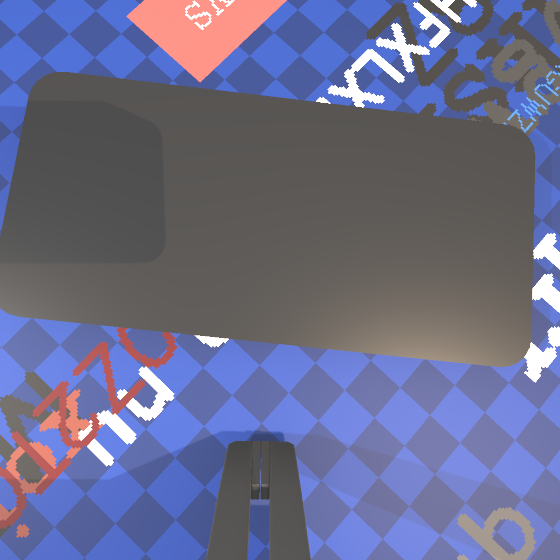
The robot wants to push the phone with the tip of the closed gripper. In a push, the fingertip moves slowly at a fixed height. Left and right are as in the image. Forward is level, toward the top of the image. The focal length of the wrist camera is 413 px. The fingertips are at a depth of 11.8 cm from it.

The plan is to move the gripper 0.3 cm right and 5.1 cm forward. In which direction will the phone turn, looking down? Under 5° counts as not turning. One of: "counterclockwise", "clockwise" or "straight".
straight

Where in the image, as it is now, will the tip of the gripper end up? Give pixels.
(271, 270)

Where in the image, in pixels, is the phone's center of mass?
(275, 219)

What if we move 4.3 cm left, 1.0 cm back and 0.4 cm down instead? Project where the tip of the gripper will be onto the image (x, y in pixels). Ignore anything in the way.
(112, 481)

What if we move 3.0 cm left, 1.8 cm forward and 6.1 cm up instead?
(53, 429)
